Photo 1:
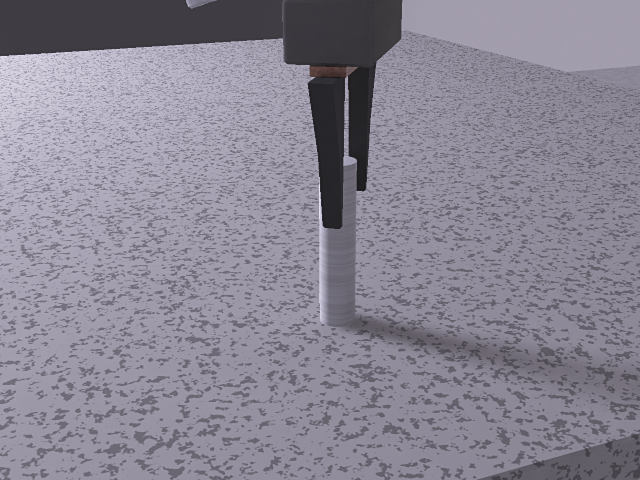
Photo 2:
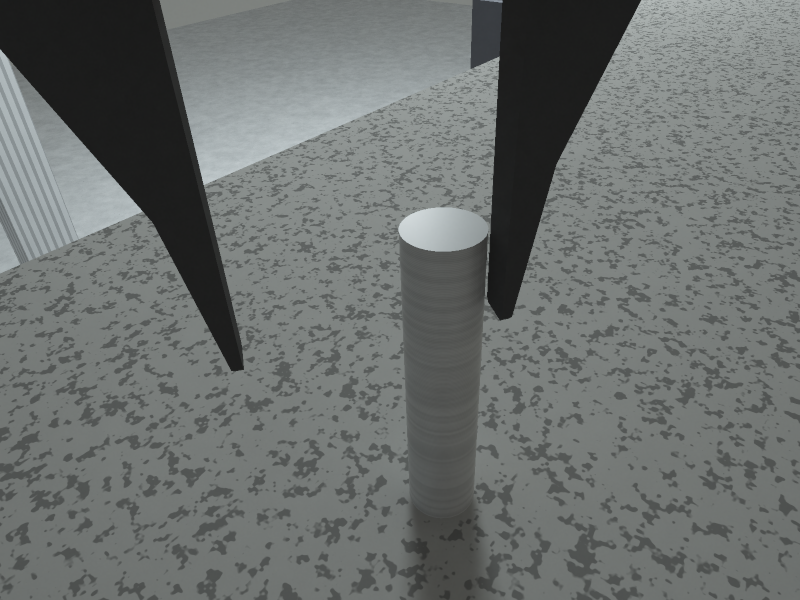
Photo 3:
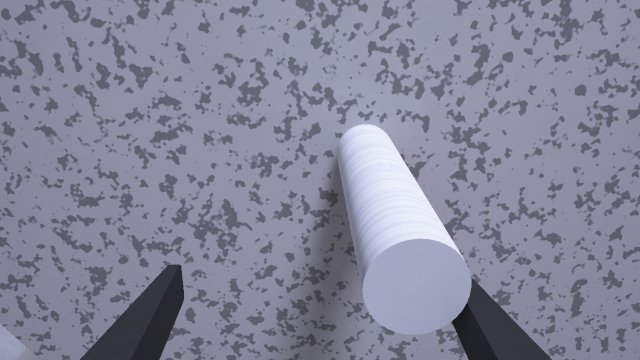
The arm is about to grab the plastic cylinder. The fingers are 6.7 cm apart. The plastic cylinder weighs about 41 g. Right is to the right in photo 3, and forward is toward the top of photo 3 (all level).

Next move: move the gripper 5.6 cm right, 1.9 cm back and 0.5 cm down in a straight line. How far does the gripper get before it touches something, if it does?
All the way
